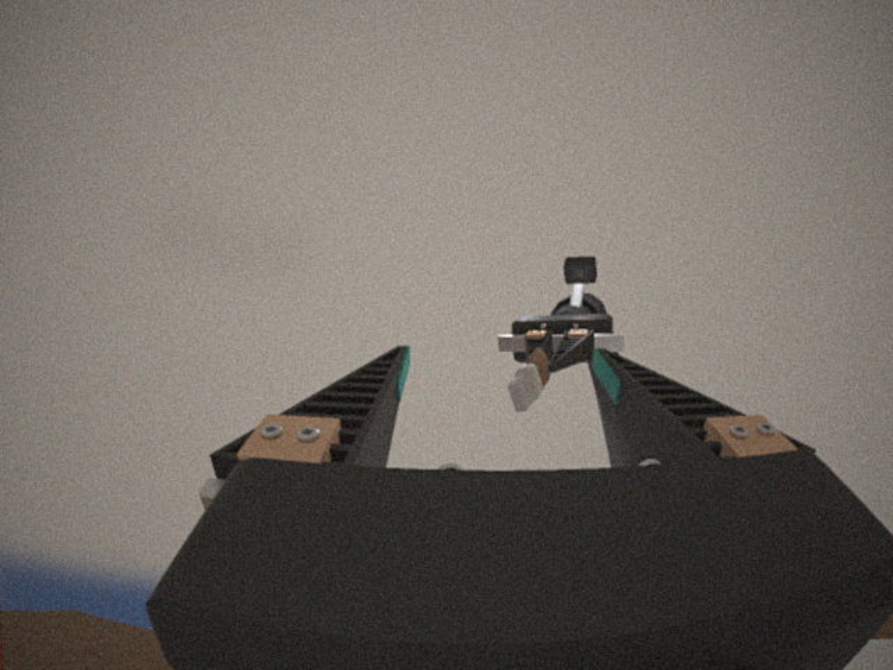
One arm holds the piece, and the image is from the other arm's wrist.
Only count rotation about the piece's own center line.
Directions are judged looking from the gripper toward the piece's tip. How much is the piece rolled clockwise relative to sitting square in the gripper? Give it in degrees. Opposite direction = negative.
+14
